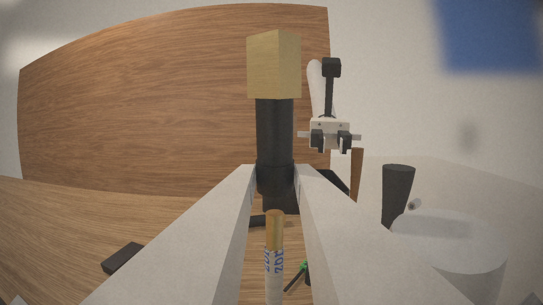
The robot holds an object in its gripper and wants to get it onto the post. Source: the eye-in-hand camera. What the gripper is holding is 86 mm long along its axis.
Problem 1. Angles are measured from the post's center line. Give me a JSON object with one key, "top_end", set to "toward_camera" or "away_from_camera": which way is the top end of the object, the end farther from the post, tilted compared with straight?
{"top_end": "toward_camera"}
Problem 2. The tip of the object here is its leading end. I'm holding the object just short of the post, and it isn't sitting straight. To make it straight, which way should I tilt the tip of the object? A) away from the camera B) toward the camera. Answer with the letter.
B
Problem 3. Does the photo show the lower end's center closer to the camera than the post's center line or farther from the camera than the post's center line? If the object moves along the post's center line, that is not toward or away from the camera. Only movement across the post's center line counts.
farther
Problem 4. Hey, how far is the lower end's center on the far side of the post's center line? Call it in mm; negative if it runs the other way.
3.8
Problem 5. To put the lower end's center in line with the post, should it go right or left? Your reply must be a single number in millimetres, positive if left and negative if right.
0.2
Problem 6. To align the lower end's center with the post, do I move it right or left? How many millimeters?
0.2 mm left
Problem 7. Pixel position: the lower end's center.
(275, 189)
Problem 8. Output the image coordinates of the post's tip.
(274, 212)
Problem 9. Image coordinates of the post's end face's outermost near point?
(274, 216)
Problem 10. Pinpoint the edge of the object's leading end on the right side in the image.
(293, 188)
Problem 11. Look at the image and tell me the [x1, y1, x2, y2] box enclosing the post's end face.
[265, 209, 283, 216]
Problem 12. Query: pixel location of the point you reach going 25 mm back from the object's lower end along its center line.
(274, 148)
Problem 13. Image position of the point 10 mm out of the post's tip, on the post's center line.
(274, 197)
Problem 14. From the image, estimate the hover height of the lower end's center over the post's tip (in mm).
13.7
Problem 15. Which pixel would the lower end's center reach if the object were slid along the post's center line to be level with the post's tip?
(275, 210)
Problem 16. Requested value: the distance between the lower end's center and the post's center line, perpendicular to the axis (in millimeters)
3.8
